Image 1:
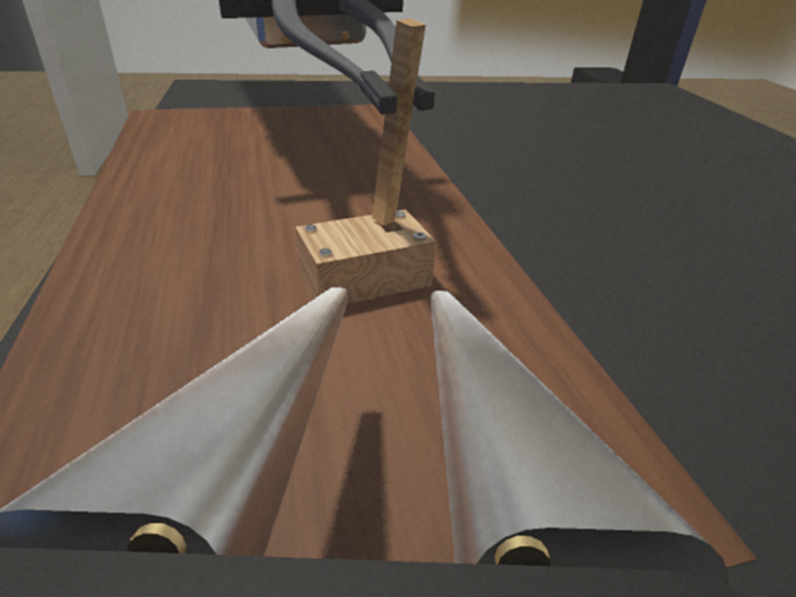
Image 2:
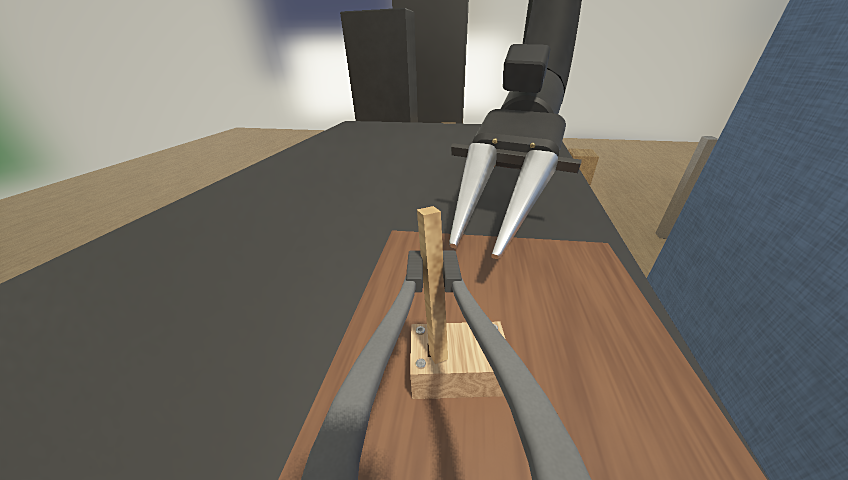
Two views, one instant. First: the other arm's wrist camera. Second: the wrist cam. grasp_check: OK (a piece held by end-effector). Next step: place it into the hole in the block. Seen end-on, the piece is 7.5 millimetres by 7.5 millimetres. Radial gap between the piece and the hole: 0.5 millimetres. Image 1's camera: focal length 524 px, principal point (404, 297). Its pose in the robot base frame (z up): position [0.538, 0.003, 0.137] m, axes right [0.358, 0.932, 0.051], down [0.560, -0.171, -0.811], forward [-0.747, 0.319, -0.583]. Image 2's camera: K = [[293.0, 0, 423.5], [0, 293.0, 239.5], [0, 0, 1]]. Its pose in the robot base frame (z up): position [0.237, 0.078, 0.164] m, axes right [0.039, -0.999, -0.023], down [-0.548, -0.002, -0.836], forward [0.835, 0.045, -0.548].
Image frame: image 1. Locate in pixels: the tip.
(383, 219)
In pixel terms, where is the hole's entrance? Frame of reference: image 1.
(391, 227)
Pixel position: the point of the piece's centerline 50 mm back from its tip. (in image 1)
(398, 113)
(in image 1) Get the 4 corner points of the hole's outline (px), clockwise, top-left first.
(378, 224), (396, 221), (403, 229), (386, 232)
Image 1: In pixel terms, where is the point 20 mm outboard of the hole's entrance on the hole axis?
(392, 186)
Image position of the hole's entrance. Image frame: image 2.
(435, 350)
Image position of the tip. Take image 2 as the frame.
(438, 356)
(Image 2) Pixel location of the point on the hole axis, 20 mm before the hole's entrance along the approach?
(435, 325)
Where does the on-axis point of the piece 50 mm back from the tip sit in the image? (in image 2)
(433, 278)
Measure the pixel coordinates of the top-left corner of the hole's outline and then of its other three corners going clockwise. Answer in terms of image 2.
(427, 343), (442, 343), (443, 356), (427, 357)
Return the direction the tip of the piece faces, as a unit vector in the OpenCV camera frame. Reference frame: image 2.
[0.07, 0.90, 0.44]
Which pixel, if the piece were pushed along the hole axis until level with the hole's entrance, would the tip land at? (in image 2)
(438, 358)
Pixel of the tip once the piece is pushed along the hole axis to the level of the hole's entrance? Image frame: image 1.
(383, 222)
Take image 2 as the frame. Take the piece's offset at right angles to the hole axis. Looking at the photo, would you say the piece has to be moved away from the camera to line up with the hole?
Yes
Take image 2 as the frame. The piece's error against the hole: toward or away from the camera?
Toward
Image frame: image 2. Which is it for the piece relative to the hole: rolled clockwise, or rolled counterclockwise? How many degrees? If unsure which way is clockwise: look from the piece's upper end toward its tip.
Counterclockwise, 21°
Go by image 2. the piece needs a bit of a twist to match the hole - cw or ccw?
cw
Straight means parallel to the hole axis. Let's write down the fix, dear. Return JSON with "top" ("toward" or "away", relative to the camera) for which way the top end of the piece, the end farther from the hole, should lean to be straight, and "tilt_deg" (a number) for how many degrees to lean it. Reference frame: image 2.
{"top": "toward", "tilt_deg": 7}
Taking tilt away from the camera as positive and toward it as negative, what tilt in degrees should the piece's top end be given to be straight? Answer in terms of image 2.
-7°
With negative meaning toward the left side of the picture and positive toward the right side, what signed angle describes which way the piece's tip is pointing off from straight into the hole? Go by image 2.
+3°
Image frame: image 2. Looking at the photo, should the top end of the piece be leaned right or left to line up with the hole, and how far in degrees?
Right, 3°
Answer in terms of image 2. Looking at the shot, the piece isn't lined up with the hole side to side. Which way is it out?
Right
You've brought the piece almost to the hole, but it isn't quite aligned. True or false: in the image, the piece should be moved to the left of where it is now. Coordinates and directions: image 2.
True
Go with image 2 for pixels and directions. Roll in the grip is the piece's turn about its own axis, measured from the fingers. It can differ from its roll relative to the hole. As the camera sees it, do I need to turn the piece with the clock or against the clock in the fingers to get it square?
with
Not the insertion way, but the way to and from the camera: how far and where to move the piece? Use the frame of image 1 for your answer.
4 mm closer to the camera
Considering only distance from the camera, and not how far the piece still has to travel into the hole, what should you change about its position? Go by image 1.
Move it closer to the camera
